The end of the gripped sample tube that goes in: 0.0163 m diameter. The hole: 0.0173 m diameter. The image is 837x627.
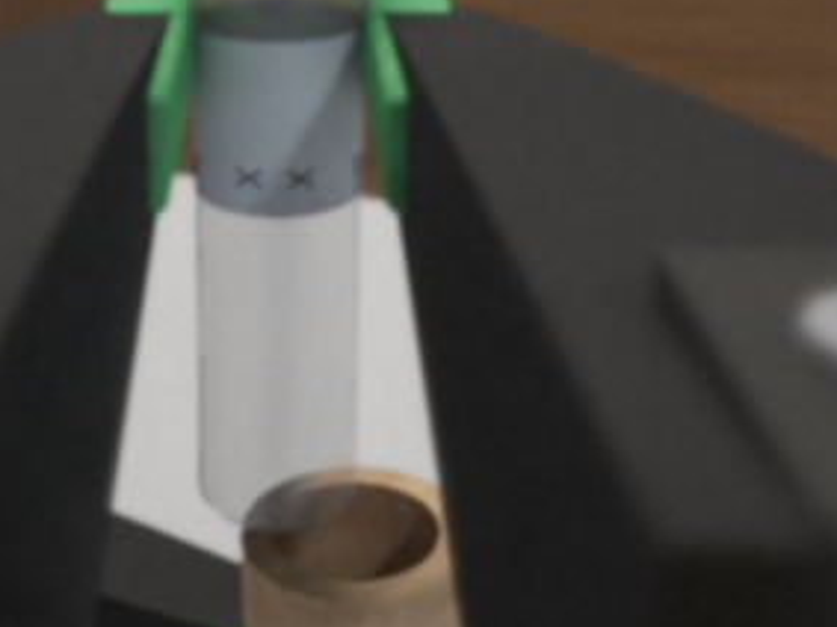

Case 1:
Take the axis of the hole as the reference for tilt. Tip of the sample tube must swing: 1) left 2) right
2
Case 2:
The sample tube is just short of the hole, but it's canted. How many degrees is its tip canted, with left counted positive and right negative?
+3°
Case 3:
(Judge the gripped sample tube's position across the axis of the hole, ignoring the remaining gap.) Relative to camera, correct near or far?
Near
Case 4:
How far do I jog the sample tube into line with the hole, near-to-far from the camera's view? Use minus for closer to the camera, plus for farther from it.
-3.1 mm
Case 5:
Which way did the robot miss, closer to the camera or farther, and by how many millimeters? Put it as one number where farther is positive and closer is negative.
+3.1 mm
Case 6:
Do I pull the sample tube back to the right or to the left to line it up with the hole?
right
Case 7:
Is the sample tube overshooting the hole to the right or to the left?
left
